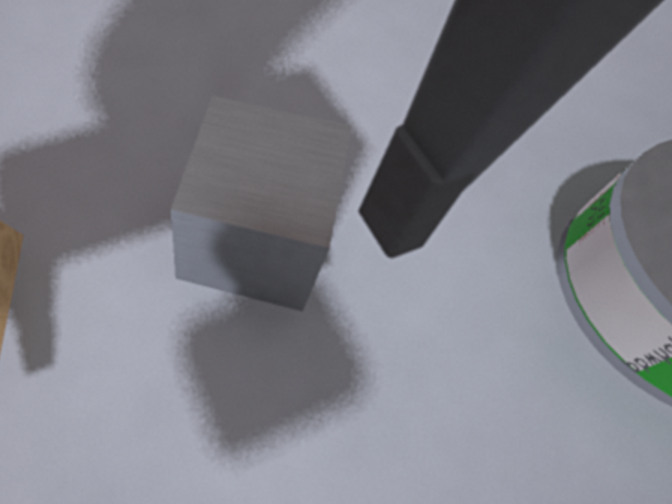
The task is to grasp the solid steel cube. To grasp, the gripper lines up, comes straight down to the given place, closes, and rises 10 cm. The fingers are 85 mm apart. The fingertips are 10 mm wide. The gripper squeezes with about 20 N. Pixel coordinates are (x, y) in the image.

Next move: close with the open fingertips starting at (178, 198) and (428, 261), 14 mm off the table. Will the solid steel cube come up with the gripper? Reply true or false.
true
